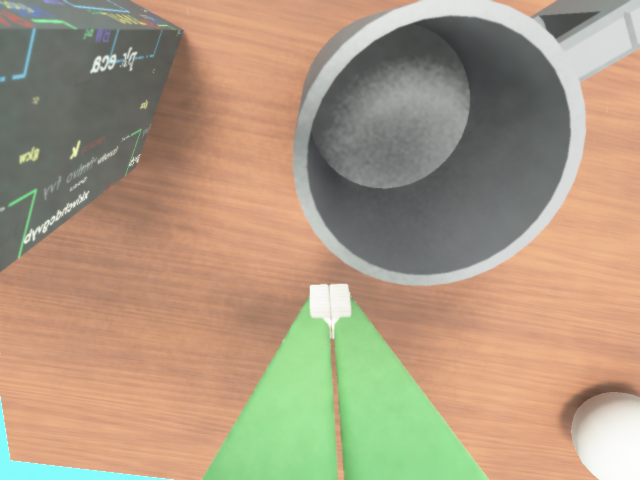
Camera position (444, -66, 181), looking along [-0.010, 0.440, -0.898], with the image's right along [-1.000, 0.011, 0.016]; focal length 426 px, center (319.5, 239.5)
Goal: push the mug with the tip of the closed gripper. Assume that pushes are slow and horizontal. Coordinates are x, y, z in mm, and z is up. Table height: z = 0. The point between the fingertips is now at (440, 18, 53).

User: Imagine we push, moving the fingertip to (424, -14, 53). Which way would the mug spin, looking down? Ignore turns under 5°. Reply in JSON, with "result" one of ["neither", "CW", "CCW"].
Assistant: {"result": "neither"}

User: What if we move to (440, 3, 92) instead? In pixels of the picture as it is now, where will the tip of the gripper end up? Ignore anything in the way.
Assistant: (334, 329)

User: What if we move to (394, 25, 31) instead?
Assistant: (439, 277)

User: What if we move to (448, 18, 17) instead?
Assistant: (307, 247)
